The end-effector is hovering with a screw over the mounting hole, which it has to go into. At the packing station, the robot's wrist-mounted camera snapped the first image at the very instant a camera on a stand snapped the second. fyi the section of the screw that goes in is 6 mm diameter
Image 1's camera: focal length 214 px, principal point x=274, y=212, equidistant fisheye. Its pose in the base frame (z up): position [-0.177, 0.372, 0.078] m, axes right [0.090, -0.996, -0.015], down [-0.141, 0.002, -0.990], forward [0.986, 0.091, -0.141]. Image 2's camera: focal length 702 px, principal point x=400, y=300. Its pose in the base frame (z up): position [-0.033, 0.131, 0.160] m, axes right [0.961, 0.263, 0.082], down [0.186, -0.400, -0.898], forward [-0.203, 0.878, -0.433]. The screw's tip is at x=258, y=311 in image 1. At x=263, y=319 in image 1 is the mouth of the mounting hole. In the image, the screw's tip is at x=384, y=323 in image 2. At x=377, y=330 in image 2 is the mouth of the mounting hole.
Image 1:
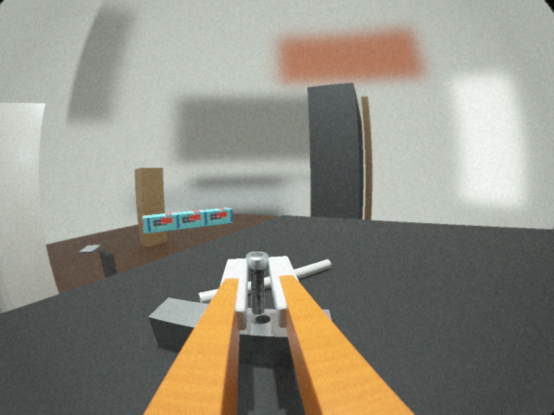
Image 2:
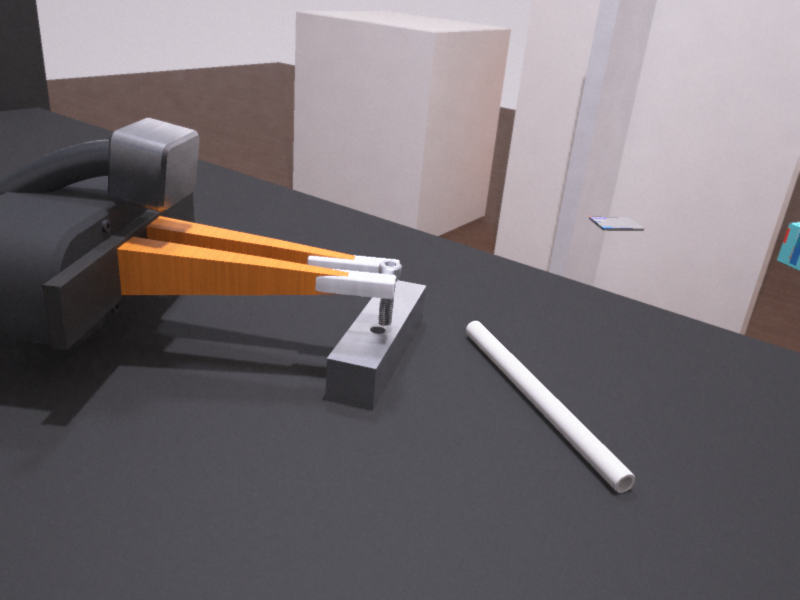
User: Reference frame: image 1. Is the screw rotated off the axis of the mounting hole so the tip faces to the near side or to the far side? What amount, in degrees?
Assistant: Near side, 1°
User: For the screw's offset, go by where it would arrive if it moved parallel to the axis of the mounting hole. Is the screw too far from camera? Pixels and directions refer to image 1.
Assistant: Yes
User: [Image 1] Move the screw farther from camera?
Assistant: No
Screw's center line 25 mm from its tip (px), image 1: x=257, y=260
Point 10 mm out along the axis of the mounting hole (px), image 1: x=262, y=300
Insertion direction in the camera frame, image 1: [0.01, 0.99, 0.14]
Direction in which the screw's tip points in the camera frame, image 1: [-0.01, 0.99, 0.12]
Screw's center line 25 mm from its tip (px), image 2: x=389, y=270
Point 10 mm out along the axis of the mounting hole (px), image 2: x=379, y=308
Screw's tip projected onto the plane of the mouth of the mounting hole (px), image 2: x=384, y=328
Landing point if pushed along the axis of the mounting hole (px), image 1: x=258, y=316
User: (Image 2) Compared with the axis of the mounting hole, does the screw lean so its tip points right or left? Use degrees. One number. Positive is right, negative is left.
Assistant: -1
